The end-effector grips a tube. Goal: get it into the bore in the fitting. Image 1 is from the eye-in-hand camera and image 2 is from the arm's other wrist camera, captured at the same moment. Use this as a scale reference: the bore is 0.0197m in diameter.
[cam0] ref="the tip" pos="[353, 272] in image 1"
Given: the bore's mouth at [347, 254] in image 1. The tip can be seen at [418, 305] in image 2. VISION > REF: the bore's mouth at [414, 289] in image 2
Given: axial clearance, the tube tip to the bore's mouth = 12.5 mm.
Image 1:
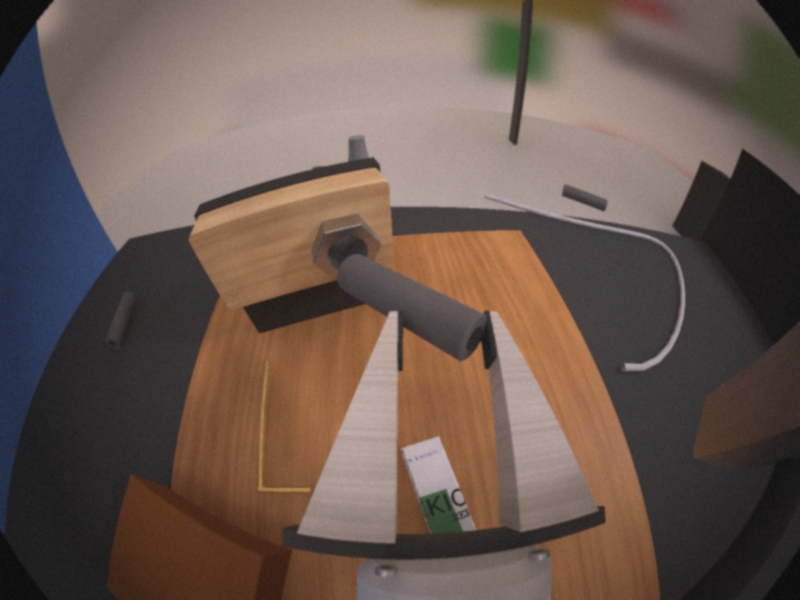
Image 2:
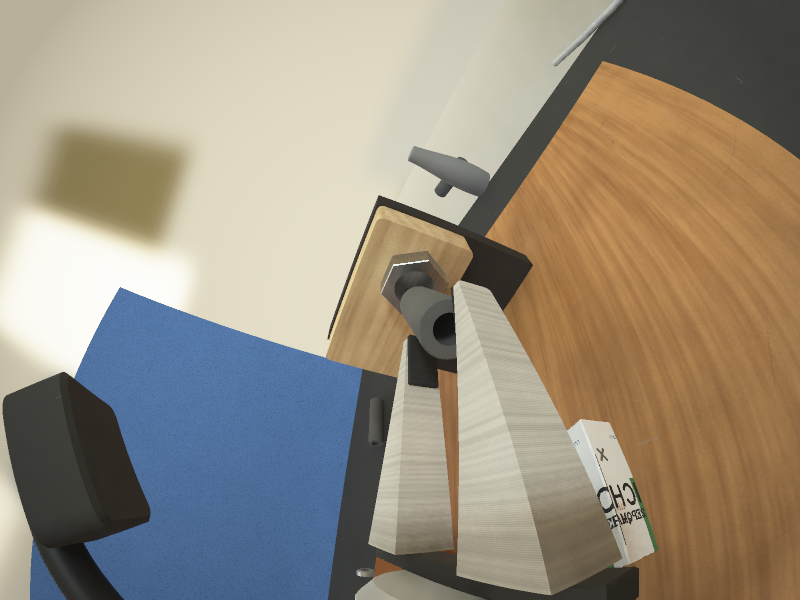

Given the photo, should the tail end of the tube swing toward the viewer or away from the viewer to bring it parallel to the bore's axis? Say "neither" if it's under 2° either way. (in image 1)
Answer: Away
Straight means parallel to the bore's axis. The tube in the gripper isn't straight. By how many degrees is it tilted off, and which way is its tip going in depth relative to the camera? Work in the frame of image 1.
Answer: 6.3°, tip away from the camera
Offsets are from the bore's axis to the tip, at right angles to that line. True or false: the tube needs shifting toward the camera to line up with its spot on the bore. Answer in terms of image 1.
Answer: True
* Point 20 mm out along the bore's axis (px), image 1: [357, 282]
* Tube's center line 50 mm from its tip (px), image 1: [445, 323]
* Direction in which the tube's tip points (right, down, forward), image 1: [-0.73, -0.40, 0.56]
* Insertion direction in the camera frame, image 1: [-0.33, -0.71, 0.63]
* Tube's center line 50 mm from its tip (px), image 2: [440, 322]
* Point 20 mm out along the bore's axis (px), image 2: [418, 313]
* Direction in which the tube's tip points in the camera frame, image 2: [-0.07, -0.09, 0.99]
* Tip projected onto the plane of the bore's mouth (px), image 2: [416, 290]
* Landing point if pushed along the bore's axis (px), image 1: [347, 256]
